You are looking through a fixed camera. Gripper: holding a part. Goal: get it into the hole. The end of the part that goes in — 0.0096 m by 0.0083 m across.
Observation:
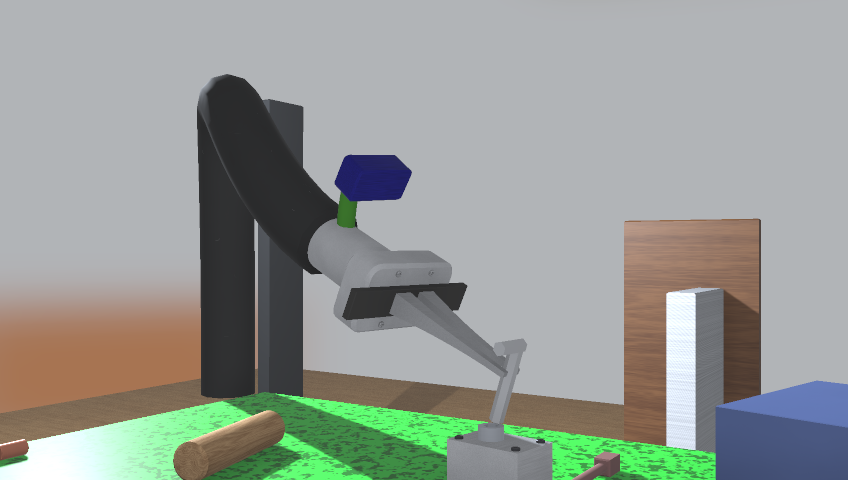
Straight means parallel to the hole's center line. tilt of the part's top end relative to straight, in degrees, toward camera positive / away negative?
+12°

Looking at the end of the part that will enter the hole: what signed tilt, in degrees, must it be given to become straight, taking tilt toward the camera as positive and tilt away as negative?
12°

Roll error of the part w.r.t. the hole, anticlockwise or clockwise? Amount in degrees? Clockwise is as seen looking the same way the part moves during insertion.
Can't tell exactly from this view: probably between 16 deg clockwise and 16 deg anticlockwise. A closer look or another angle would help.

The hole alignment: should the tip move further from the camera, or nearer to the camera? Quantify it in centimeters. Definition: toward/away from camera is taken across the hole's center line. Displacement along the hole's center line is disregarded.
Hard to tell from this view: somewhere between 0.40 cm nearer and 0.80 cm further. A closer look or another angle would help.

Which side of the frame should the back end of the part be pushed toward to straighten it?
Left

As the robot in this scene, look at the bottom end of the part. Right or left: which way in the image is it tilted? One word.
left
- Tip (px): [496, 421]
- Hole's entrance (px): [490, 425]
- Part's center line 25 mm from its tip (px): [505, 386]
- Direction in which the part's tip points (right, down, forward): [-0.23, 0.95, 0.22]
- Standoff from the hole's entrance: 0.30 cm
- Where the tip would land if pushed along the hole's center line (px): [495, 425]
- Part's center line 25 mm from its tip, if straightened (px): [496, 382]
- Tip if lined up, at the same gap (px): [490, 420]
